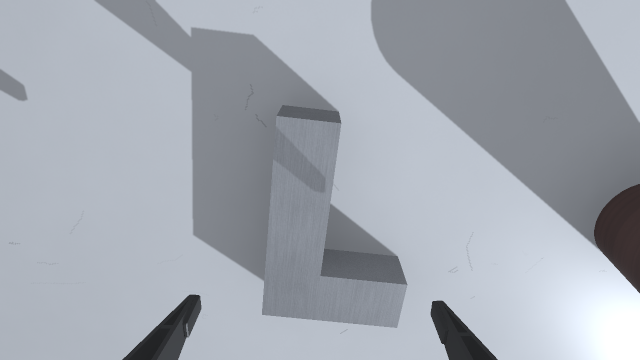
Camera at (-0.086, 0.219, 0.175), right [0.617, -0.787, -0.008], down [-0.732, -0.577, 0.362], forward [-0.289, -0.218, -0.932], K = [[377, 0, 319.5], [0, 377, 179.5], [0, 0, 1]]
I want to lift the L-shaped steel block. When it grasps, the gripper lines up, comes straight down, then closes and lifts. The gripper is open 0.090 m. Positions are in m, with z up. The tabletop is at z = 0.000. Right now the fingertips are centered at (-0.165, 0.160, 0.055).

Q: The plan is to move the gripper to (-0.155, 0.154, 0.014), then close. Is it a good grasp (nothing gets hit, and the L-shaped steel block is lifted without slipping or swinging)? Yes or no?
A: Yes

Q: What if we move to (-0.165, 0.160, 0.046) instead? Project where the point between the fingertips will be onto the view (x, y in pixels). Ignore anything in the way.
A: (316, 290)

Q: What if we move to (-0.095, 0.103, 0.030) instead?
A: (521, 231)

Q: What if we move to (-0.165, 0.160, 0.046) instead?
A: (316, 290)

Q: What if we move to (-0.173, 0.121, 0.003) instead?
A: (364, 286)

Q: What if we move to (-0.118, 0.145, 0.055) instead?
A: (426, 243)

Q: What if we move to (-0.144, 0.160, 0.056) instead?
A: (350, 271)

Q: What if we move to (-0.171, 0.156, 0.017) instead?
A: (316, 265)
